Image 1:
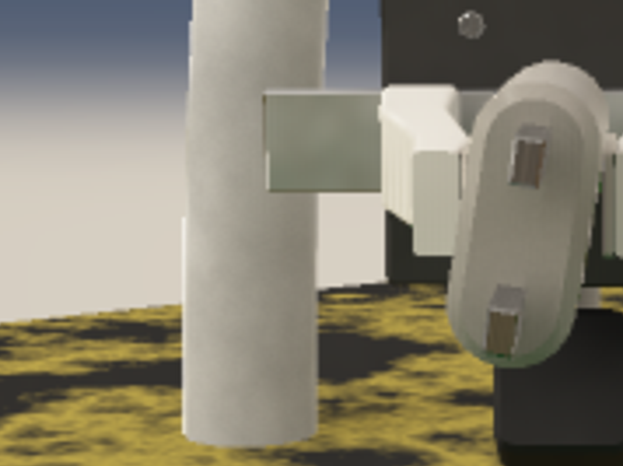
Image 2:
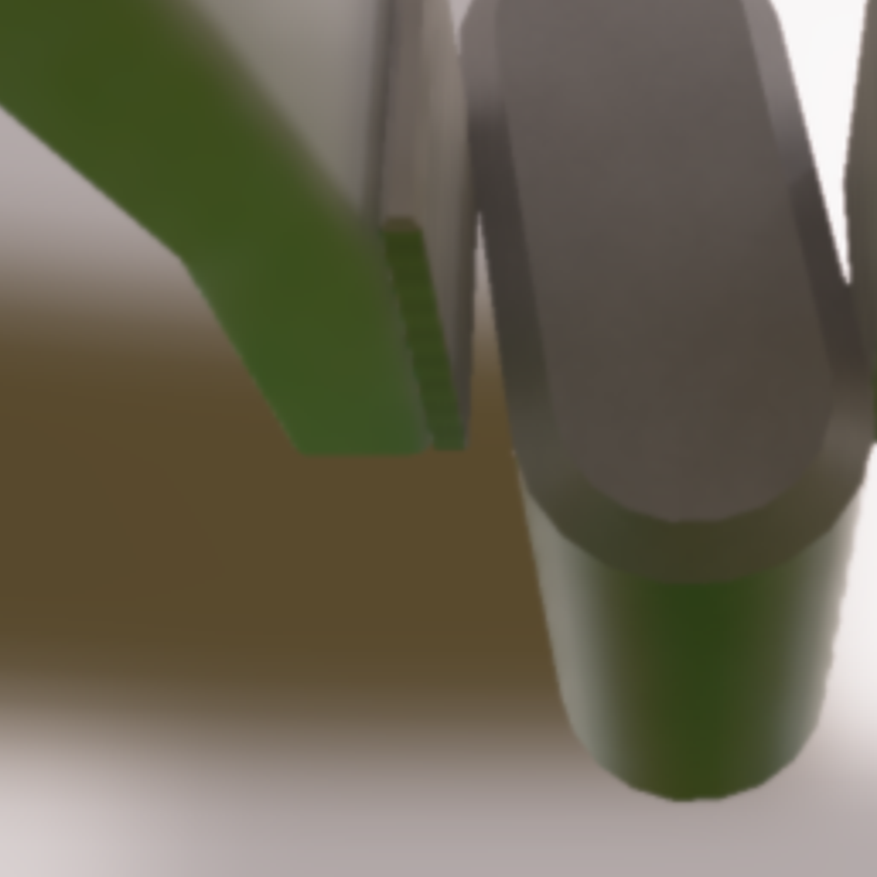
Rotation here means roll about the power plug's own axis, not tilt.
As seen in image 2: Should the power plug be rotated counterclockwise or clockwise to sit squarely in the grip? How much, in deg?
Clockwise, 9°
